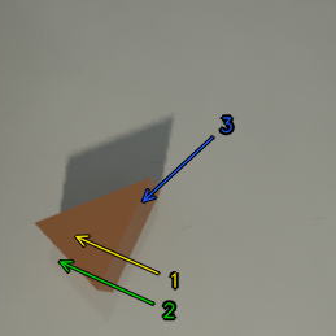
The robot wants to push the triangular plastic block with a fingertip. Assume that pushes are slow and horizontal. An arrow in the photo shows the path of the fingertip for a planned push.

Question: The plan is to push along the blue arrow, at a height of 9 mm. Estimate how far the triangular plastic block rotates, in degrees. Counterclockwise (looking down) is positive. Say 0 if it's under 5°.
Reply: 0
